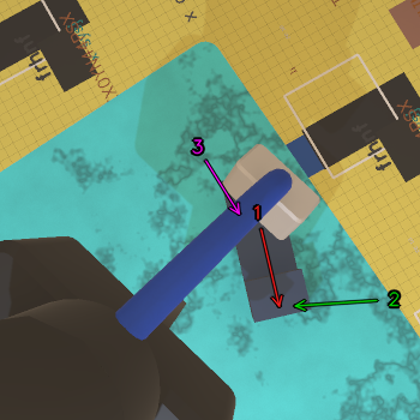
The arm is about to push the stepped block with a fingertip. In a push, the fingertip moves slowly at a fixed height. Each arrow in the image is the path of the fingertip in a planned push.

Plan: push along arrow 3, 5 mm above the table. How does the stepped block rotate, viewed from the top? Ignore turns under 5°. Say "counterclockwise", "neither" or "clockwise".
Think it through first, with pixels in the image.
The push goes from (205, 160) to (239, 213).
In the image, it goes mostly down.
The center of mass is at (267, 259).
The push's line passes through the center of mass.
Pushing down, through the center of mass, slides it with almost no turn.
Answer: neither
